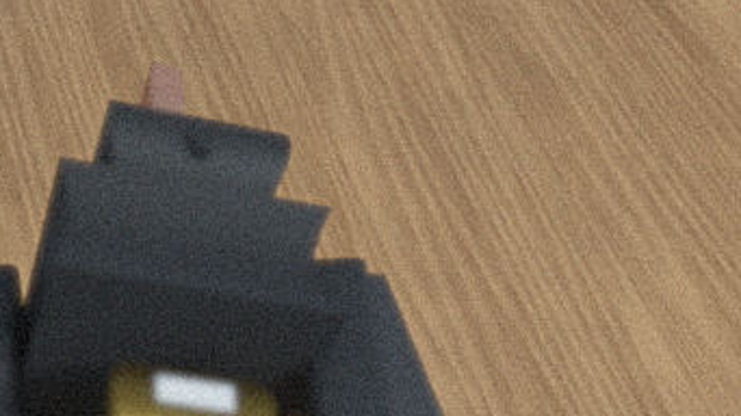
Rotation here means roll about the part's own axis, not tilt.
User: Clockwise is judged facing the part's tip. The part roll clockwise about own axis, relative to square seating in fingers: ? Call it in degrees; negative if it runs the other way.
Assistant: -15

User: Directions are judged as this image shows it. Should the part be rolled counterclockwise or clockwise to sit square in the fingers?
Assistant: Counterclockwise
